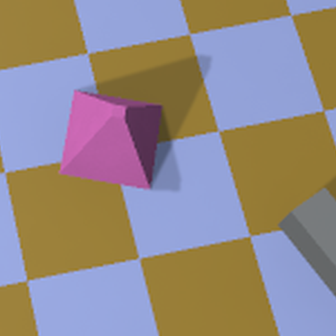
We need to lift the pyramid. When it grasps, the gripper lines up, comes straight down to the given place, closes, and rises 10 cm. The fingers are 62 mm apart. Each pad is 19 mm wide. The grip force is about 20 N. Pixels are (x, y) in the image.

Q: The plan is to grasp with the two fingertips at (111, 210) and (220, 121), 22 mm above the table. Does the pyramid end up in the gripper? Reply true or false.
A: false
